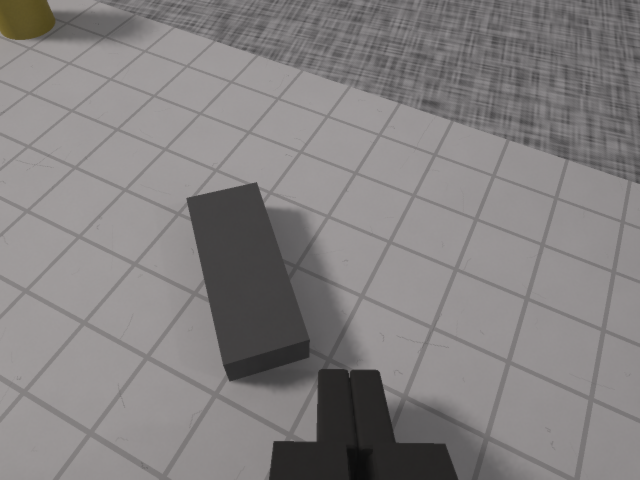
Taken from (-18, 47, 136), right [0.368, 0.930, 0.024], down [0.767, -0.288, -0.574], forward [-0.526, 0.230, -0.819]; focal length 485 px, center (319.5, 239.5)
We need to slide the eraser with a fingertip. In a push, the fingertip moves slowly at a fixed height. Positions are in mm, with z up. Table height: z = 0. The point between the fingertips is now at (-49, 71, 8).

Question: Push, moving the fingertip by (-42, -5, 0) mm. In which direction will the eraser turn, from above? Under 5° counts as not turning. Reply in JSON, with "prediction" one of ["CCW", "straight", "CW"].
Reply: {"prediction": "CCW"}

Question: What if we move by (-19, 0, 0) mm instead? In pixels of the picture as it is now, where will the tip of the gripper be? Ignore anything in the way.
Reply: (321, 339)

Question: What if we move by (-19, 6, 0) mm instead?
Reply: (339, 332)
